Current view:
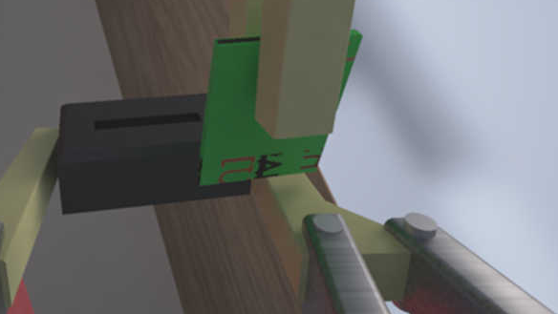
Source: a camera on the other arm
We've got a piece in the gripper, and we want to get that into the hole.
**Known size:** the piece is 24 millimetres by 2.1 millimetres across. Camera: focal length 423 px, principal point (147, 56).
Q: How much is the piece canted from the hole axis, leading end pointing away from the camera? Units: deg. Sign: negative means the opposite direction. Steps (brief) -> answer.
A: If it were straight, the piece would be seen about 50° from end-on
It's seen about 43° from end-on
Its back end leans 50 - 43 = 7° toward the camera, so its leading end points away from the camera
Final answer: 7
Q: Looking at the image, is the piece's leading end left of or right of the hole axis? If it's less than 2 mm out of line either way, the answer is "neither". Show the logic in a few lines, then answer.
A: Leading end at (257, 175), hole at (148, 120)
Gap along the axis ≈ 0.4 mm
Pushed straight in, it lands at (256, 176)
Its miss has a component of 111.2 px right
Scale that way ≈ 4.6 px/mm
Offset = 111.2 / 4.6 = 24.2 mm
Final answer: Right
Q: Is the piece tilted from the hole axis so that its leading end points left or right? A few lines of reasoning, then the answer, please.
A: Leading end at (257, 175)
10 mm back along its center line: (265, 138)
If it were straight, that would be at (263, 133)
The difference has a component of 1.9 px right
At about 5.51 px/mm, that's 1.9 / 5.51 = 0.3 mm
Its back end leans asin(0.3 / 10) = 2° that way, so its leading end points left
Final answer: Left
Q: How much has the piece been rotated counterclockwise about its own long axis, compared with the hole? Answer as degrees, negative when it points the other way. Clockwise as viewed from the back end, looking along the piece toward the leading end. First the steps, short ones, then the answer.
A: Across its leading end, its midline runs from (198, 182) to (313, 168)
Matched to the hole, that would run from (198, 181) to (313, 169)
So it's rolled about 1° counterclockwise
Final answer: 1
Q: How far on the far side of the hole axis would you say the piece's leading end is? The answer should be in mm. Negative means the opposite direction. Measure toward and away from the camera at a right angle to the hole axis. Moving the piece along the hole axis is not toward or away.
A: -15.8
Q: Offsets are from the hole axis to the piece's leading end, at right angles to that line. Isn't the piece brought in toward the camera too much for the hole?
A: Yes
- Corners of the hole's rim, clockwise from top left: (94, 120), (198, 112), (202, 121), (94, 130)
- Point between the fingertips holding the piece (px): (274, 108)
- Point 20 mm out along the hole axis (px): (148, 44)
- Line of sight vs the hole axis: 56°
